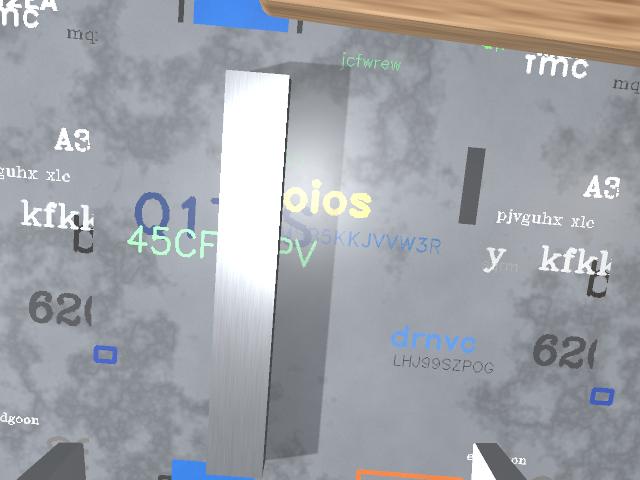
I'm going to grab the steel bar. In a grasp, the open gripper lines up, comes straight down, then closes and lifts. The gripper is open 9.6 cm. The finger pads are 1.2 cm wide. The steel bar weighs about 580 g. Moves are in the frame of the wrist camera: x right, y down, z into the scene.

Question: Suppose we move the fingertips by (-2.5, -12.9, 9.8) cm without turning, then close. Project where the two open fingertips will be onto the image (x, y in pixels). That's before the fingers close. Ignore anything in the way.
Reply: (130, 70) and (349, 70)

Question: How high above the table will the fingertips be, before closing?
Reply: 0.5 cm

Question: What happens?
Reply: It swings in the fingers, since they grip too far from its center of mass.
